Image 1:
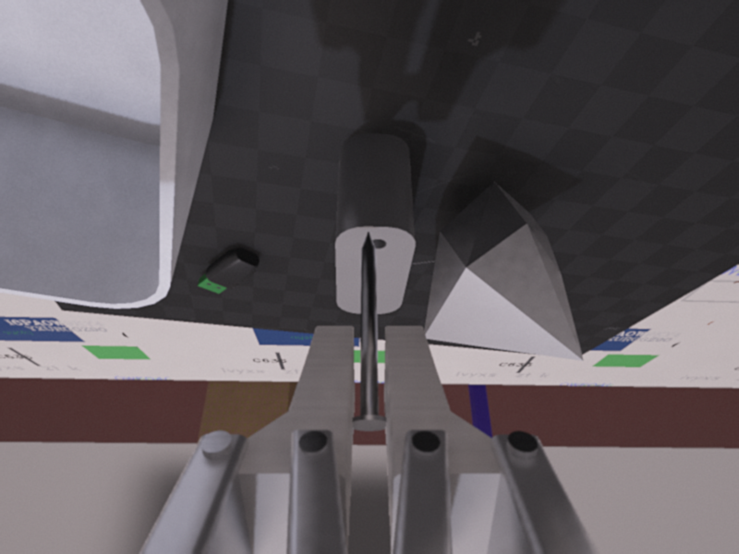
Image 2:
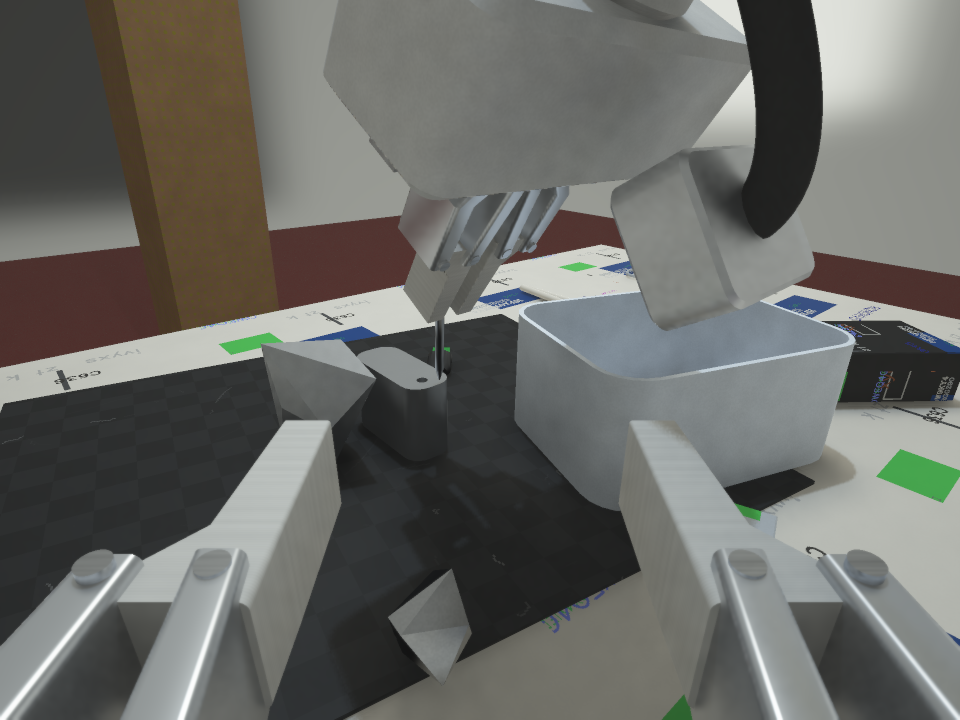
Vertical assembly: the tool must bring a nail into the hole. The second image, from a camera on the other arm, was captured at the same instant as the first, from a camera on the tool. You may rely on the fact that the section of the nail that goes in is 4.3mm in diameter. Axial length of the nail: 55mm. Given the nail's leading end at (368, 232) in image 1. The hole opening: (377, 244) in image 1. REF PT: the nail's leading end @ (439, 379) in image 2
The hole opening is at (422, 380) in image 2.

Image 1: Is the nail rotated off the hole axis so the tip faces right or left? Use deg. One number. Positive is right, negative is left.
0
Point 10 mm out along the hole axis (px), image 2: (421, 361)
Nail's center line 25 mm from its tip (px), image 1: (368, 307)
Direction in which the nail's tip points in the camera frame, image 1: [-0.01, -0.84, 0.55]

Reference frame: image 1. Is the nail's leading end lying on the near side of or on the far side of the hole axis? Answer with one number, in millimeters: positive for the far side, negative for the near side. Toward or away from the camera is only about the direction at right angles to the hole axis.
-9.5

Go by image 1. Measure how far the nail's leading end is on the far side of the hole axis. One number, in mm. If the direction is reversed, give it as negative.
-9.5
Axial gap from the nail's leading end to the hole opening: 2.6 mm

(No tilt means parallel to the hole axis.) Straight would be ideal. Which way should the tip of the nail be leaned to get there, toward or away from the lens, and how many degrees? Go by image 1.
Toward the lens, 2°

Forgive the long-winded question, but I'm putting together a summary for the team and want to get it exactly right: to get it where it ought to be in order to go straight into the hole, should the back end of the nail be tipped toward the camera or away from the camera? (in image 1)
Away
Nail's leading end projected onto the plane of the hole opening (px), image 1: (368, 225)
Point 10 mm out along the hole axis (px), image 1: (378, 271)
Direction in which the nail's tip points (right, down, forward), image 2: [-0.04, 0.90, 0.43]

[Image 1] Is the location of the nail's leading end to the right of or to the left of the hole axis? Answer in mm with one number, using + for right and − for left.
-2.8
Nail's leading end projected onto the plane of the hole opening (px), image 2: (439, 384)

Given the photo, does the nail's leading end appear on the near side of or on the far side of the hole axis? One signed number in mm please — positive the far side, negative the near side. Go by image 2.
-5.6

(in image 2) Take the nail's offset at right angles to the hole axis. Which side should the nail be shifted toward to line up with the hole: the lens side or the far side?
the far side
